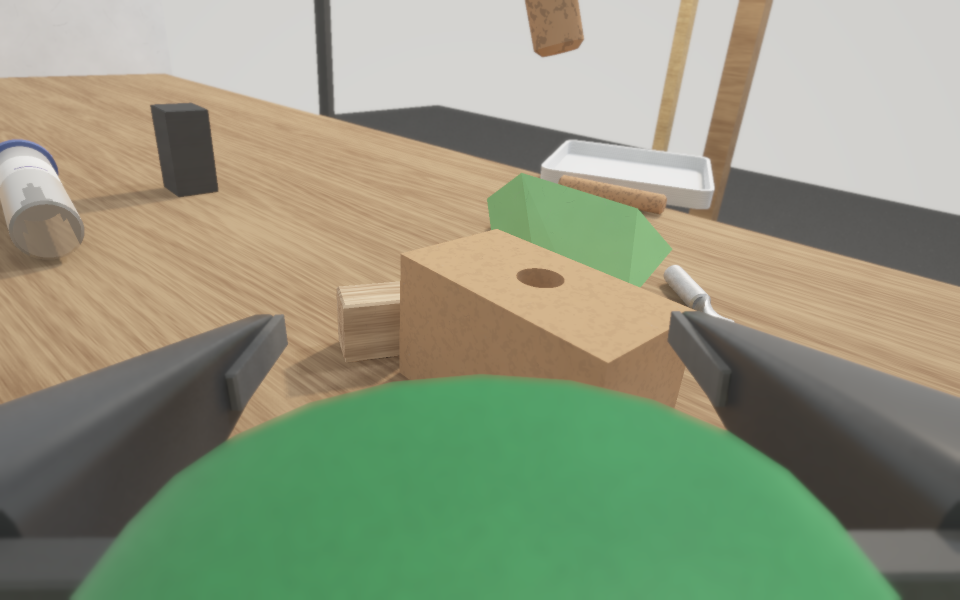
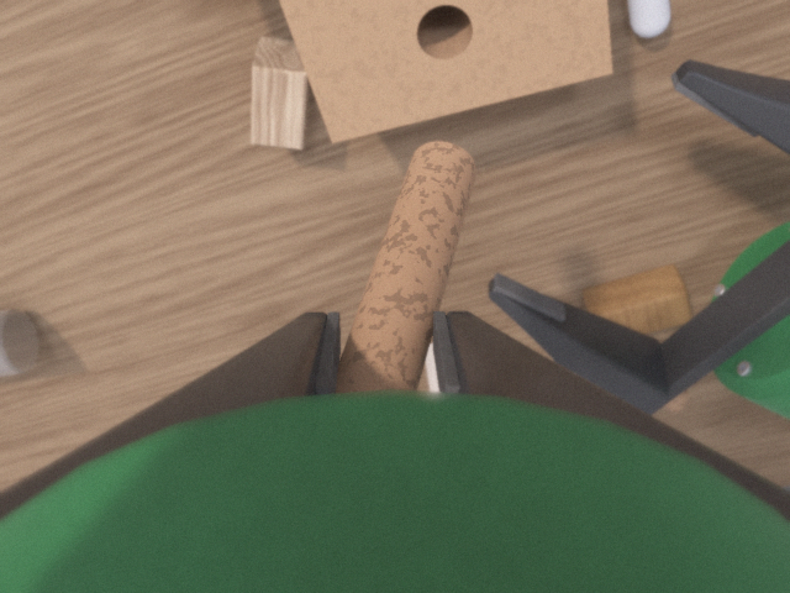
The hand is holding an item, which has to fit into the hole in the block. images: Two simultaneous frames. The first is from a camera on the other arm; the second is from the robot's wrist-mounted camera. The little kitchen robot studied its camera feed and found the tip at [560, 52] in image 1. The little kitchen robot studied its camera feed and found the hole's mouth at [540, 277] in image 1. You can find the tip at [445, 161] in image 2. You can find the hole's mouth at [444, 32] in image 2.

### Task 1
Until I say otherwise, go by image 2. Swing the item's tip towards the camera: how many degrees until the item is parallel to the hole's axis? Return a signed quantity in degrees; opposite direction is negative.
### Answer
-8
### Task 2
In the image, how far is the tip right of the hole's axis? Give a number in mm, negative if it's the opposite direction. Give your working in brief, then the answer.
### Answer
Tip at [445, 161], hole at [444, 32]
Gap along the axis ≈ 65.5 mm
Pushed straight in, it lands at [430, 32]
Its miss has a component of 14.6 px left
Scale that way ≈ 3.67 px/mm
Offset = 14.6 / 3.67 = 4.0 mm
So: -4.0
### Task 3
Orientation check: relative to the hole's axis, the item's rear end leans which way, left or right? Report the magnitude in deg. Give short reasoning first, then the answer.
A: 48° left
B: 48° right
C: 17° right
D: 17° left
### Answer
Tip at [445, 161]
50 mm back along its center line: [383, 358]
If it were straight, that would be at [466, 331]
The difference has a component of 88.2 px left
At about 6.06 px/mm, that's 88.2 / 6.06 = 14.6 mm
Its rear end leans asin(14.6 / 50) = 17° that way, so its tip points right
So: D
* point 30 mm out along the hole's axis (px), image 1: [552, 184]
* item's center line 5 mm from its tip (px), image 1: [556, 33]
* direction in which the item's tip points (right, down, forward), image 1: [0.21, 0.93, 0.29]
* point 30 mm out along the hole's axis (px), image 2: [452, 83]
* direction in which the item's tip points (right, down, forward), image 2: [0.26, -0.77, 0.58]
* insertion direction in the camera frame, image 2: [-0.01, -0.67, 0.74]
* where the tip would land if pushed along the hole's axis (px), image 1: [533, 272]
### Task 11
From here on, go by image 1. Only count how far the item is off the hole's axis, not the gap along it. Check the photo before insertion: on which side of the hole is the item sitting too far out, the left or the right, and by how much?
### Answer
The left, 2.3 mm
